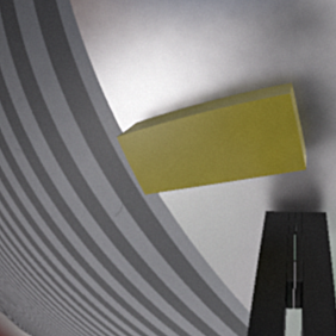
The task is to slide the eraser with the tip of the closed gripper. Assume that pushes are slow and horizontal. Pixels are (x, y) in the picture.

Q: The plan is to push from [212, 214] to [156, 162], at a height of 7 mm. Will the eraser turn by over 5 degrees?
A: Yes
